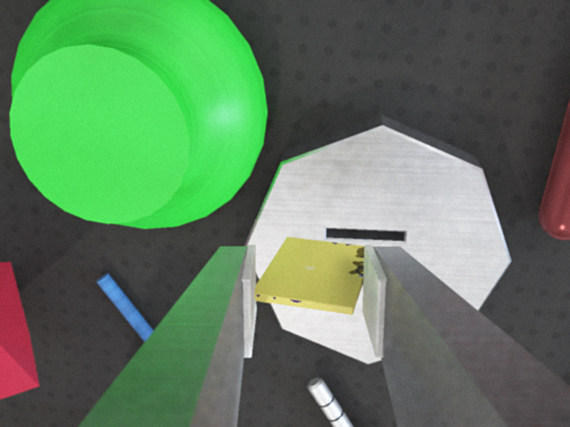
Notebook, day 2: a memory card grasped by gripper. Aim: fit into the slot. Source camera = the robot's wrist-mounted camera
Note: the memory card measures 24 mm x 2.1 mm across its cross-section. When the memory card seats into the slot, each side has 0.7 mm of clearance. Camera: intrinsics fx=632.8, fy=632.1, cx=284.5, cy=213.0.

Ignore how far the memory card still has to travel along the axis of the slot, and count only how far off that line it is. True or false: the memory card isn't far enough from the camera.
True
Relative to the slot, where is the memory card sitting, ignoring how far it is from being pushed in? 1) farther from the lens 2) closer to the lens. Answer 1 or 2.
2
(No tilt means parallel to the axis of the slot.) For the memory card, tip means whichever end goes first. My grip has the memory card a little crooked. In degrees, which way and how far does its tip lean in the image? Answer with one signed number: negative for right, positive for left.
-9°
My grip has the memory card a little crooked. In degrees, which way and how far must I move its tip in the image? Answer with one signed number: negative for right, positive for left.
9°
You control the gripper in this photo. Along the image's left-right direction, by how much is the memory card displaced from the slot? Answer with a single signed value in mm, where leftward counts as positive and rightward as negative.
+10 mm
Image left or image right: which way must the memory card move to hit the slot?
Image right
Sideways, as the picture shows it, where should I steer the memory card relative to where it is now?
Further right
